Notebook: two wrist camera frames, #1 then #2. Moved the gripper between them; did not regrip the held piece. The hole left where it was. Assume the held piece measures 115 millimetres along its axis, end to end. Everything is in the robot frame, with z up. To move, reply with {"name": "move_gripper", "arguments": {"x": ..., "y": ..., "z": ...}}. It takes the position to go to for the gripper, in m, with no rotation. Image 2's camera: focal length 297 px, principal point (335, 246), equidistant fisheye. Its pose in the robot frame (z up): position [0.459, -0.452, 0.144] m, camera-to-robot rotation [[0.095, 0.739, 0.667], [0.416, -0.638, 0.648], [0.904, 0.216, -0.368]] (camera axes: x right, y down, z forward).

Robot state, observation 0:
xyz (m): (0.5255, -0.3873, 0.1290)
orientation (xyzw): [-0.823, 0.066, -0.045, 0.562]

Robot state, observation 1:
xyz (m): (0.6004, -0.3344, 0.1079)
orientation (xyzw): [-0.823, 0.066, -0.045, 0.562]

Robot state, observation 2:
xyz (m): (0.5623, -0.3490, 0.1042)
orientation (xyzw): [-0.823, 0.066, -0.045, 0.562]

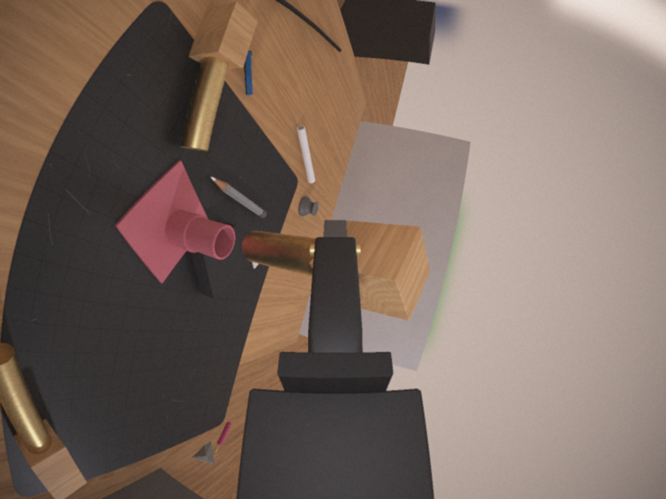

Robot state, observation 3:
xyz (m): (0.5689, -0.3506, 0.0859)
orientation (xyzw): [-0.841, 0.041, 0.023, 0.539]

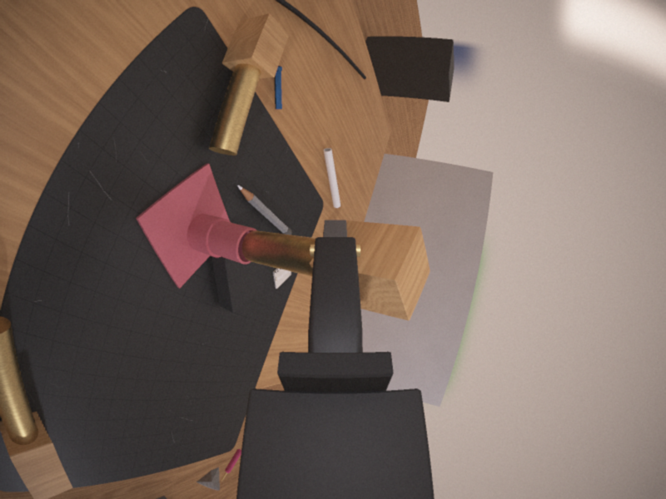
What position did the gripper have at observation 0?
(0.5255, -0.3873, 0.1290)
